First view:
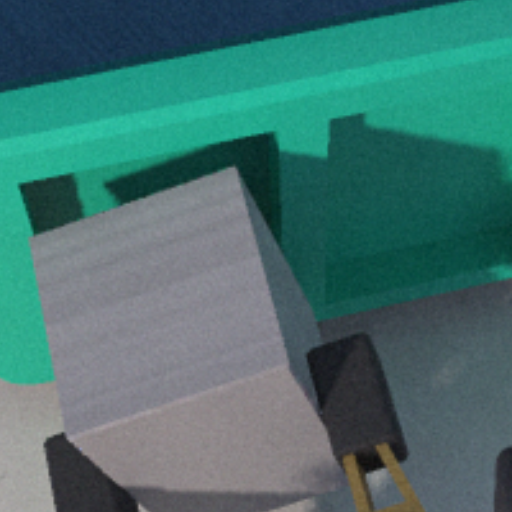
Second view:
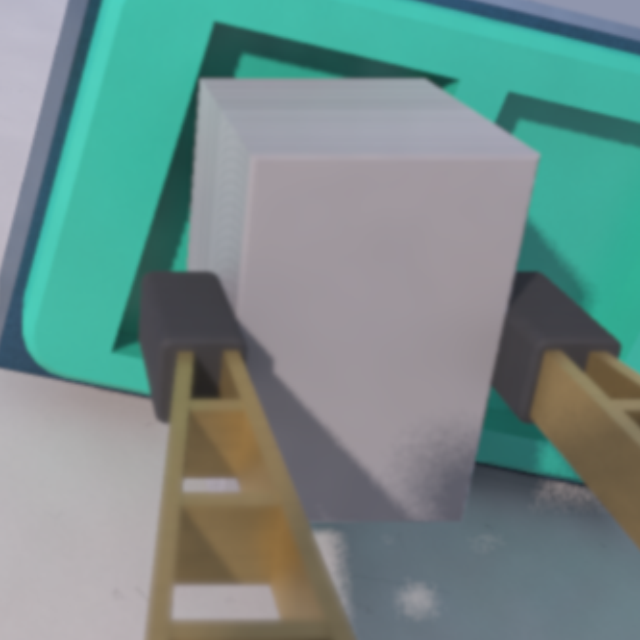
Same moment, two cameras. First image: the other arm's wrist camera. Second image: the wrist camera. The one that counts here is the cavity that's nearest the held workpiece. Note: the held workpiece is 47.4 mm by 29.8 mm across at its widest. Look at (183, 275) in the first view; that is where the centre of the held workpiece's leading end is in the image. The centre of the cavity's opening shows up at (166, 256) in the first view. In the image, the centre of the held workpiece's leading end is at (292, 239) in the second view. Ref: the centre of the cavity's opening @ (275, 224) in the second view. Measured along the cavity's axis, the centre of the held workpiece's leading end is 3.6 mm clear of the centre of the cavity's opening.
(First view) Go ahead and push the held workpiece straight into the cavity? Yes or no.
No. Roll the held workpiece 13° clockwise, as seen from its back end. Then push it straight in.

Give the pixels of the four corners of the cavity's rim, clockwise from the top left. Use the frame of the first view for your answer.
(17, 184), (278, 129), (284, 314), (73, 361)

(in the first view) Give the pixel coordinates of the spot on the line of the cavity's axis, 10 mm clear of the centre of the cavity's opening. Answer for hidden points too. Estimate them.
(180, 314)

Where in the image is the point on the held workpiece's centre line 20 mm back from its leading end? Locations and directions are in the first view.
(212, 394)

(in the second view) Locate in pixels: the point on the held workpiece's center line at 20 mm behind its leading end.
(336, 307)

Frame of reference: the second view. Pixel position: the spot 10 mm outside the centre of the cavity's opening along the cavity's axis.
(293, 254)

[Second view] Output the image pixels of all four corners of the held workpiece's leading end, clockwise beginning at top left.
(199, 77), (423, 77), (374, 380), (178, 380)

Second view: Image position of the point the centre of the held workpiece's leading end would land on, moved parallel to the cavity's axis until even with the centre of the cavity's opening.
(286, 228)

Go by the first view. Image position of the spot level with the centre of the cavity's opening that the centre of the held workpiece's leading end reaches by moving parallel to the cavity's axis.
(178, 255)

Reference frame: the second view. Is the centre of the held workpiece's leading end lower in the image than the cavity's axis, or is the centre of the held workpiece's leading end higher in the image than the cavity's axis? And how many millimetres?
lower, 0.7 mm
